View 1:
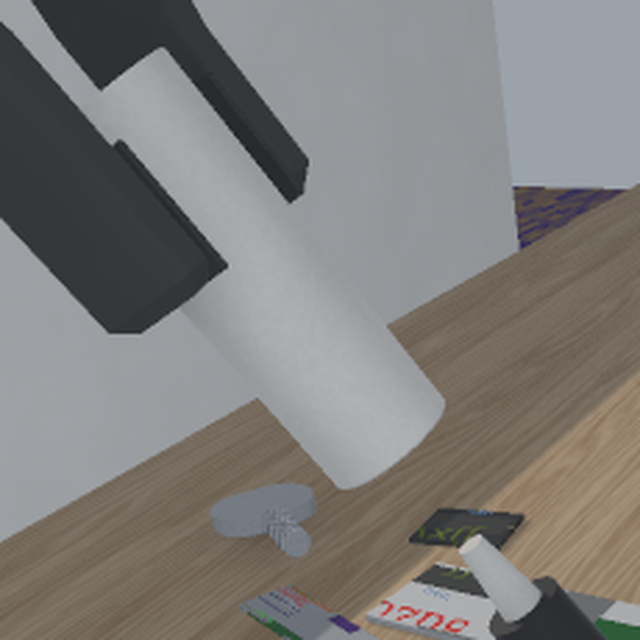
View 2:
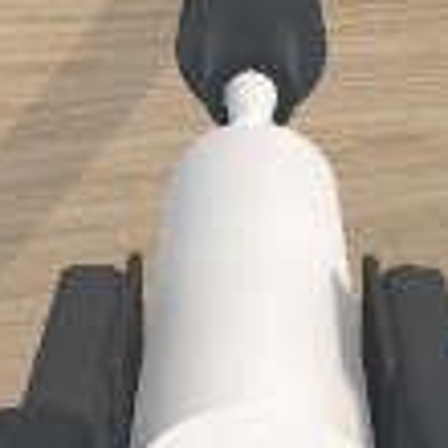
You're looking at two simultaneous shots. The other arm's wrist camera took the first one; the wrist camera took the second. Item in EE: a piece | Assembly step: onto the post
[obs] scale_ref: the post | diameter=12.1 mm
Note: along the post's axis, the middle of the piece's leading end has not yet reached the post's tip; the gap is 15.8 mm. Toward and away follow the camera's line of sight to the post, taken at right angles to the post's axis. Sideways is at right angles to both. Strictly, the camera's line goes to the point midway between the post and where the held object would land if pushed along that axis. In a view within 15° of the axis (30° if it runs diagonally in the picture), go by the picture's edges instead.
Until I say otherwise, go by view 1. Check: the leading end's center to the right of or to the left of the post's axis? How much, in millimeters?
right, 0.5 mm
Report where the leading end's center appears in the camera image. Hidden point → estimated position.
[392, 444]
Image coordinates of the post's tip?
[470, 544]
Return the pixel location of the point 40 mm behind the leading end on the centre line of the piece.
[141, 145]
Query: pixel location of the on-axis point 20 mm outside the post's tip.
[365, 419]
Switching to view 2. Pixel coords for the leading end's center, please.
[252, 199]
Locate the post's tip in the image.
[250, 131]
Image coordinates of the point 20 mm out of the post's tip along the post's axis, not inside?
[249, 214]
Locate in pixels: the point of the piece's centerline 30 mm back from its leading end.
[252, 375]
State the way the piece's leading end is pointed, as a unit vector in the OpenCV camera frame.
[0.01, -0.41, 0.91]
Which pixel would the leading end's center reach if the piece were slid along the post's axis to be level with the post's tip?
[252, 136]
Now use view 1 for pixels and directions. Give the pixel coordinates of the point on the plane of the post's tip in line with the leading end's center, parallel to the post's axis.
[474, 541]
